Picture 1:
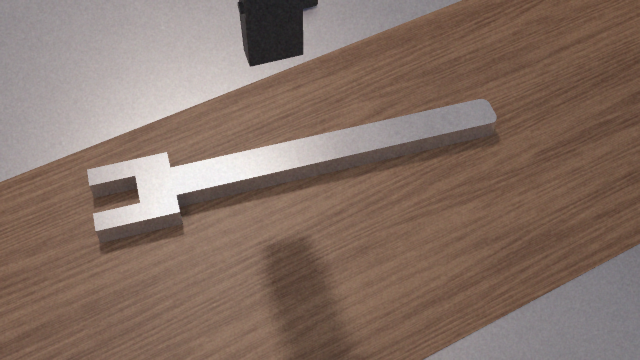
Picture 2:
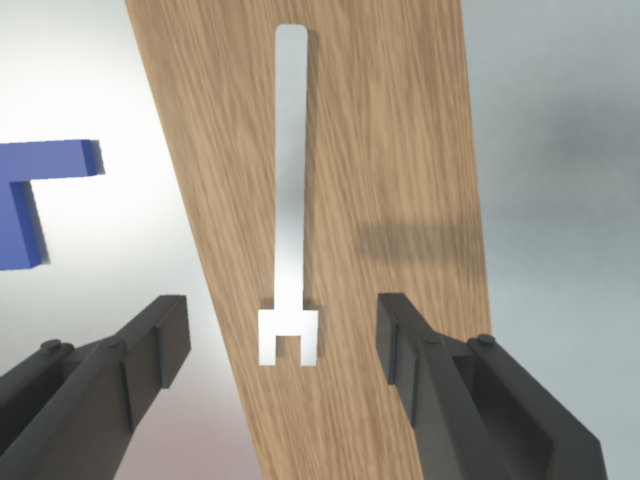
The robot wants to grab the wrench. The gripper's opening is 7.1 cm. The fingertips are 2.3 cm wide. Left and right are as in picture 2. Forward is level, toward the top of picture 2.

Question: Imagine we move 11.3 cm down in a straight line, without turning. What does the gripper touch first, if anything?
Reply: Nothing
